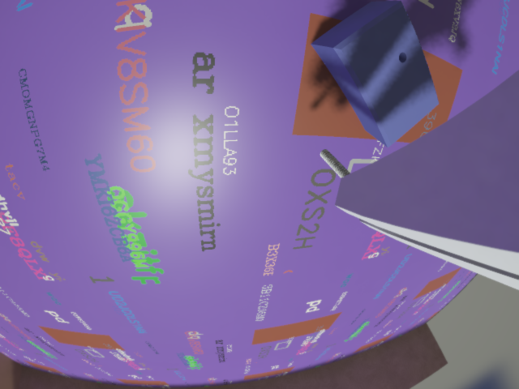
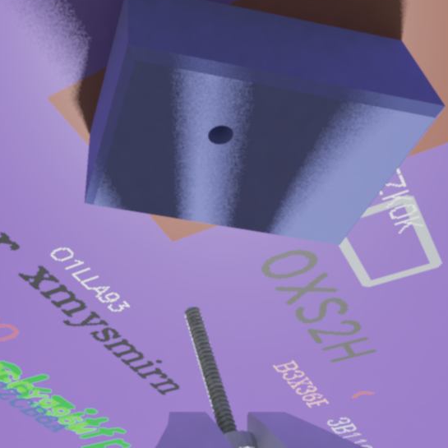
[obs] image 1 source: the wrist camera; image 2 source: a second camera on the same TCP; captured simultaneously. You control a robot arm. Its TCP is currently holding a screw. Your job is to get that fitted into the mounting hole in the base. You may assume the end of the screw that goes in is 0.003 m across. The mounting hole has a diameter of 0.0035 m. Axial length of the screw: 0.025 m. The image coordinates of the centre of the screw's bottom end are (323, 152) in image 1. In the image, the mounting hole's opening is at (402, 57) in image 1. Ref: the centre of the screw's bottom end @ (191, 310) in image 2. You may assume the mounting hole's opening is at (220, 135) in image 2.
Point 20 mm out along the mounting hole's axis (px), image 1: (451, 73)
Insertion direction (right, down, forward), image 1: [-0.20, -0.60, 0.78]
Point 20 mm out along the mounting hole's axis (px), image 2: (242, 253)
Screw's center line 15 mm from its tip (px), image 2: (216, 391)
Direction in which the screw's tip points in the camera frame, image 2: [-0.15, -0.63, 0.76]
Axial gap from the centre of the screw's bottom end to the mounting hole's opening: 1.3 mm
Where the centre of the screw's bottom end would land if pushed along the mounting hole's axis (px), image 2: (191, 304)
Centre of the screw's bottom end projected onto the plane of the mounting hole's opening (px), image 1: (322, 150)

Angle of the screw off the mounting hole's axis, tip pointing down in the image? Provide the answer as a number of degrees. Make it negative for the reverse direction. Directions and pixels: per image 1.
-2

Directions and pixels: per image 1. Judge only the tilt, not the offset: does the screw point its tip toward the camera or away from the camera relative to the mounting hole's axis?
Toward

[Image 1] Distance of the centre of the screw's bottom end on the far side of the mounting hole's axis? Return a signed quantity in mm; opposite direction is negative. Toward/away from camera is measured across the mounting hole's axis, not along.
-11.6

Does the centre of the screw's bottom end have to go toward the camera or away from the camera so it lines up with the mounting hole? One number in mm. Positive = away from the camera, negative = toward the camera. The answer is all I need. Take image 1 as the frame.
11.6
